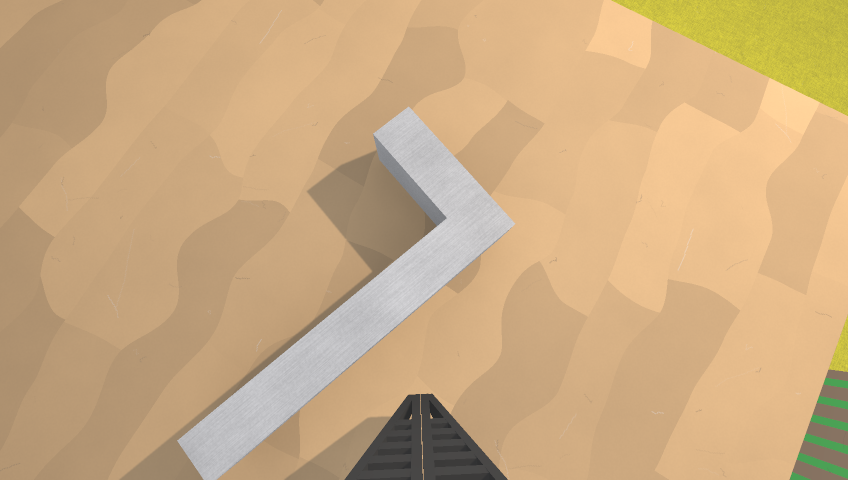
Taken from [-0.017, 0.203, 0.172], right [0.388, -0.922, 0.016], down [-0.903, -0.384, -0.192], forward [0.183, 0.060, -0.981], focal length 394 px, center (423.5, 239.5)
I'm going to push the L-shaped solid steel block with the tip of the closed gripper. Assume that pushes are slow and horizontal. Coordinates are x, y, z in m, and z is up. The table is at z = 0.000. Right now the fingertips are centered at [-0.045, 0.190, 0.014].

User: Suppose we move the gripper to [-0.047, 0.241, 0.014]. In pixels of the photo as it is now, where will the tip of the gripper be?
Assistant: [297, 351]

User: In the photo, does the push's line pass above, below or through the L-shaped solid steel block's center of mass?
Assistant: Below it

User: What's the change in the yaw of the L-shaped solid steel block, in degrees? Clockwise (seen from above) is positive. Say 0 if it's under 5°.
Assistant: 14

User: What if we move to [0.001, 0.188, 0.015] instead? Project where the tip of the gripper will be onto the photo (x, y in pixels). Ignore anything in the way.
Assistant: [471, 288]
